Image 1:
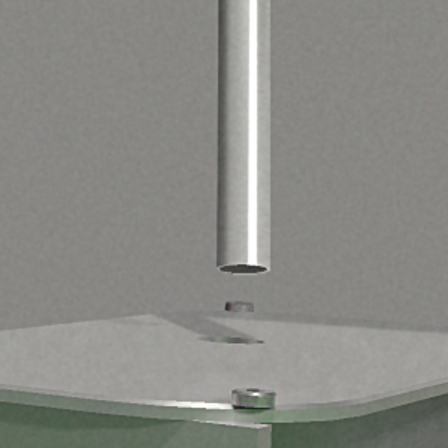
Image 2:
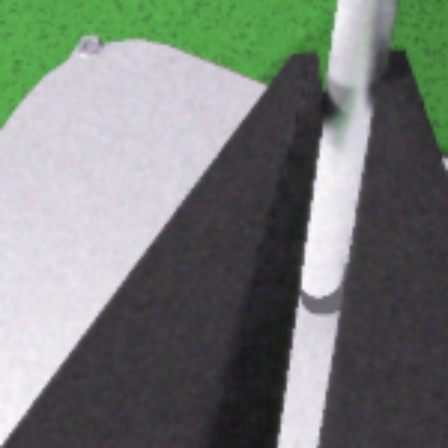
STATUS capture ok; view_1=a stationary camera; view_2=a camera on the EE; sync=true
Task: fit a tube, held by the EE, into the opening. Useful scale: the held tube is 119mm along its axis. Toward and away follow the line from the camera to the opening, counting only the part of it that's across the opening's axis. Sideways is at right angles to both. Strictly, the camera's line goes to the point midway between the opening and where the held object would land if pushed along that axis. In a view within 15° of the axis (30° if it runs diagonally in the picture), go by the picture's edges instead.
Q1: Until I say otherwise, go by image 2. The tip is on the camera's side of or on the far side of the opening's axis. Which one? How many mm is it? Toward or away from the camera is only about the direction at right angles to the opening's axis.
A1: 1.4 mm to the camera's side
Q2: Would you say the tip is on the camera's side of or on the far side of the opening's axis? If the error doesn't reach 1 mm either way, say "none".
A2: camera's side
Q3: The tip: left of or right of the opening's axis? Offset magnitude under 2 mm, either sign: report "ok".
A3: ok
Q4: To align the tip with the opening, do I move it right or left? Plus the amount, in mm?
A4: 0.0 mm
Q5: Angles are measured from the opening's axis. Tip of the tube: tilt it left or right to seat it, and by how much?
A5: Right by 13°
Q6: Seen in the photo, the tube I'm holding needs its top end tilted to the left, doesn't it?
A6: Yes
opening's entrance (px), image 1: (230, 340)
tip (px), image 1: (243, 269)
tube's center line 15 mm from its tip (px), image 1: (243, 145)
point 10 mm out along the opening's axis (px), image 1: (234, 254)
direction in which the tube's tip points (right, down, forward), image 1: [-0.03, 0.96, -0.27]
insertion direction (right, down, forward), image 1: [-0.05, 1.00, -0.02]
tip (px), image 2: (320, 271)
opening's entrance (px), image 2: (325, 284)
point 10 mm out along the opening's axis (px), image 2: (313, 258)
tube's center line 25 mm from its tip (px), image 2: (335, 190)
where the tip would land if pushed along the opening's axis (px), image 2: (330, 292)
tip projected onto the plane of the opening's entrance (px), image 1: (239, 340)
